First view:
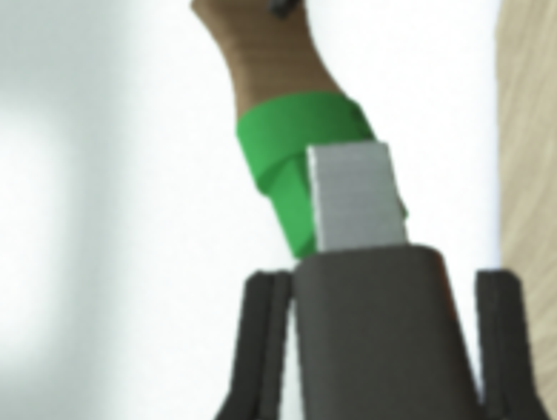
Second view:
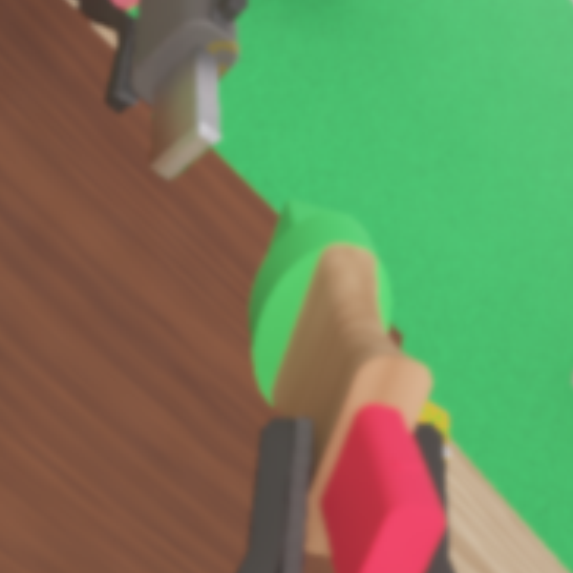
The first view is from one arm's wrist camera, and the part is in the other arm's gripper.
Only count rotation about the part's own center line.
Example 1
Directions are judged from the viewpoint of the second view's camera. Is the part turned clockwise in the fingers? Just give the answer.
yes
